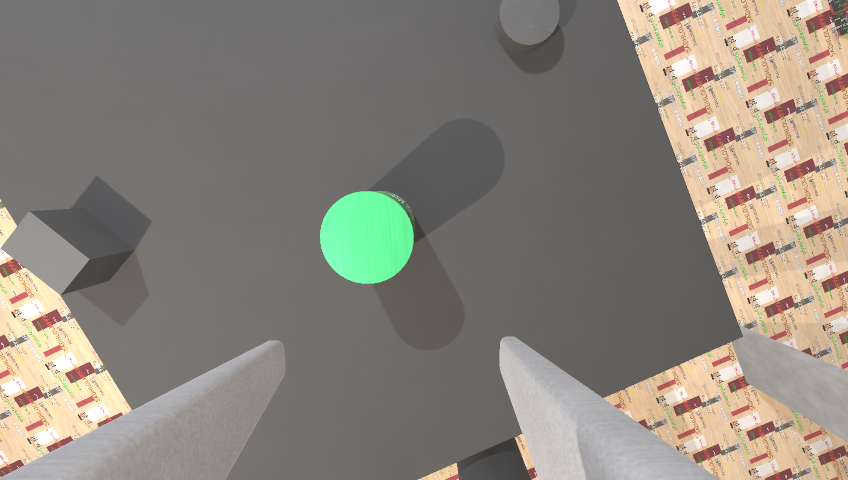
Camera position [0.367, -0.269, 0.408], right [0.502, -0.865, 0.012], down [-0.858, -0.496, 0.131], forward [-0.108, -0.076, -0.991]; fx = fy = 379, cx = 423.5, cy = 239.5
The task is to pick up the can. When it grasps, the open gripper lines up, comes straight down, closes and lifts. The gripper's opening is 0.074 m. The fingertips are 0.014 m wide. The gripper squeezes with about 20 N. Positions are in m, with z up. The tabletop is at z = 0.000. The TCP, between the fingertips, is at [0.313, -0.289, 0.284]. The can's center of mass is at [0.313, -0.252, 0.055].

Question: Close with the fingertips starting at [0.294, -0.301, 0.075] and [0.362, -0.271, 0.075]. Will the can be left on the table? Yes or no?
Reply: Yes
